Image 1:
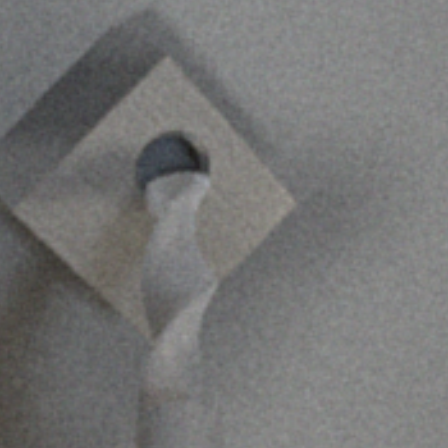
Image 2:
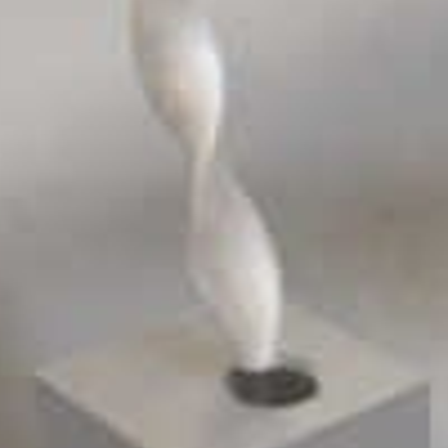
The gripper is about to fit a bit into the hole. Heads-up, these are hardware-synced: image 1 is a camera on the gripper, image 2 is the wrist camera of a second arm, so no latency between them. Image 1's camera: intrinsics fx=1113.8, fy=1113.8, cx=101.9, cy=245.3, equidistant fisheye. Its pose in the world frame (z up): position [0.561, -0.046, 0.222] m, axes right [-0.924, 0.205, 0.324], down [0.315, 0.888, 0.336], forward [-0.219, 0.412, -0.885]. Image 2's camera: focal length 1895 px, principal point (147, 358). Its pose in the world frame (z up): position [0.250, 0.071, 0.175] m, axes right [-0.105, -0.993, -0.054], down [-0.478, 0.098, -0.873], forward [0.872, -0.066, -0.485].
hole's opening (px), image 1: (172, 170)
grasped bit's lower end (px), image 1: (177, 185)
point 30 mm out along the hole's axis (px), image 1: (239, 219)
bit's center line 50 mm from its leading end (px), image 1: (180, 358)
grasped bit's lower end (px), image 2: (260, 364)
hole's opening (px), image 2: (275, 380)
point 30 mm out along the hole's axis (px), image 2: (271, 200)
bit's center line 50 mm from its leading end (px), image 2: (173, 41)
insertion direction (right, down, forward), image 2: [0.05, 0.87, 0.48]
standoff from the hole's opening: 2.8 mm
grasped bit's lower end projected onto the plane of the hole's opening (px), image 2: (260, 380)
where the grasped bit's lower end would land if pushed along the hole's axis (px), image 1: (172, 181)
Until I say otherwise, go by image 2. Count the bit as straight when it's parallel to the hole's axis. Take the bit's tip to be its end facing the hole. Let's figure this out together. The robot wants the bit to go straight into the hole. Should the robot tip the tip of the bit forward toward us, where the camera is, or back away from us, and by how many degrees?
Back away from us, 23 degrees.
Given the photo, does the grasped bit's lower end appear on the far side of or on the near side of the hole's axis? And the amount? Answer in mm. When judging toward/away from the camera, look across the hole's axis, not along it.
far side, 0.3 mm
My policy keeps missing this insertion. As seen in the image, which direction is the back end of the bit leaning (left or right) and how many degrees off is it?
Left, 13 degrees
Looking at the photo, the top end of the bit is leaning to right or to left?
left
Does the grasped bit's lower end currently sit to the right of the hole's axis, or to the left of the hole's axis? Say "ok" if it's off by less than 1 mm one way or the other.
left
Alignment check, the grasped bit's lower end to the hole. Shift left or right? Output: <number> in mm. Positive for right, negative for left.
2.3
